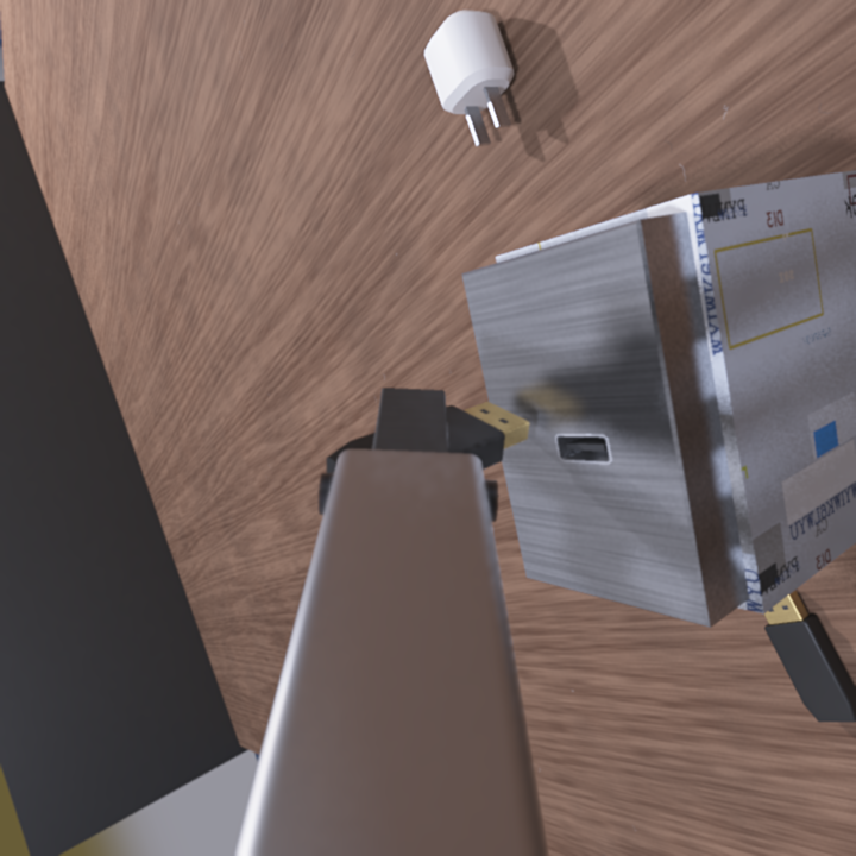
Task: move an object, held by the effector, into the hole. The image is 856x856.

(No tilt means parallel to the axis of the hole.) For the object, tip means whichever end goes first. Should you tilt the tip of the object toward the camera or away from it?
toward
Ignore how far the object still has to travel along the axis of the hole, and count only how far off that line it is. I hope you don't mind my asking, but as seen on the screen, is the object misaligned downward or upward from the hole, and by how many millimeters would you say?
Upward, 11.1 mm
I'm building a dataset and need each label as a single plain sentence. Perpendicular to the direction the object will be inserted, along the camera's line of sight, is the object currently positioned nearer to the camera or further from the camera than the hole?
It is positioned further from the camera.
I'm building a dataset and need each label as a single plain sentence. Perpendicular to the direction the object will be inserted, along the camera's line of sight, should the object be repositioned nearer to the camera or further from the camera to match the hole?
It should be repositioned nearer to the camera.
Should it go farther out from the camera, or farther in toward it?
Farther in toward the camera, 14.3 mm.
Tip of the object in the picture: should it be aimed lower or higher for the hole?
lower
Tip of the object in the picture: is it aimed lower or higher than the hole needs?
higher
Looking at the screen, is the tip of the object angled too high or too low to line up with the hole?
Too high
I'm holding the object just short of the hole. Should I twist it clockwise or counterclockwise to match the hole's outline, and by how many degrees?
Counterclockwise, 25 degrees.
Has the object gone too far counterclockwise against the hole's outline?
No
